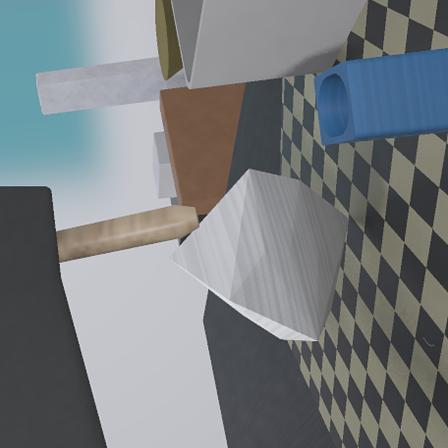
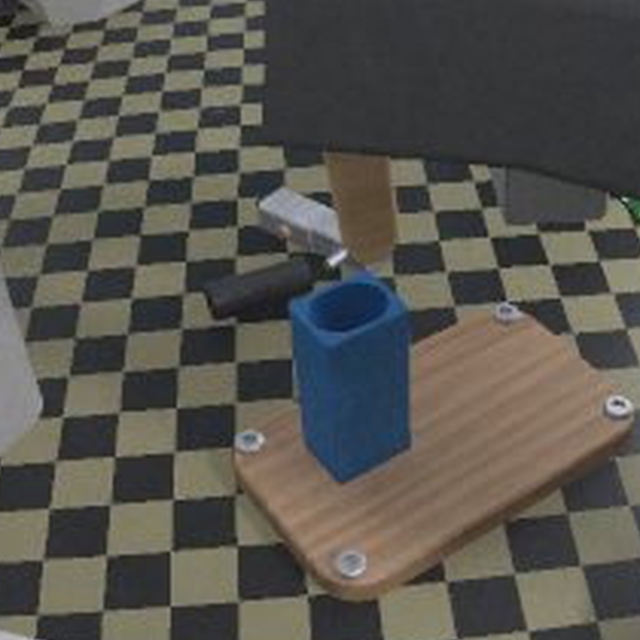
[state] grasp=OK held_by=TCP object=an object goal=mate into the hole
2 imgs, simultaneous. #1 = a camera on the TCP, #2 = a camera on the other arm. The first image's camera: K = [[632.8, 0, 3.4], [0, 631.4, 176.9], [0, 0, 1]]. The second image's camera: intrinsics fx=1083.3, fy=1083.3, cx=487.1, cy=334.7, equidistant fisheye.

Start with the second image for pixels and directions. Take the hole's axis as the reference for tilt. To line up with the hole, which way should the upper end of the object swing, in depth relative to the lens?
Away from the lens

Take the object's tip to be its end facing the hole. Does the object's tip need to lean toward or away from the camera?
It needs to lean toward the camera.

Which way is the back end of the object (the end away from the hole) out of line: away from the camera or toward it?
Toward it

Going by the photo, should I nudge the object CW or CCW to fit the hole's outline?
Nudge it 23.0° CCW.

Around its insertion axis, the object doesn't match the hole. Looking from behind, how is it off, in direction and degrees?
Clockwise by 23.0°

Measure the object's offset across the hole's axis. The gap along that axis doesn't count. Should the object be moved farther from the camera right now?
Yes

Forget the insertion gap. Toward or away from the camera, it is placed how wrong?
Too much toward the camera

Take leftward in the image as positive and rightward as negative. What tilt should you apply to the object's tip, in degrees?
5.1°

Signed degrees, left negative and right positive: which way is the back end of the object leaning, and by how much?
-5.1°

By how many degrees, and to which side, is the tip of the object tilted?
5.1° to the right

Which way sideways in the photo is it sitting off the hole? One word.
right

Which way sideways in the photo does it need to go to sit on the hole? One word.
left

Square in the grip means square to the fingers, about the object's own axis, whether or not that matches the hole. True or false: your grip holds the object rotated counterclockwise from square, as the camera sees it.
True
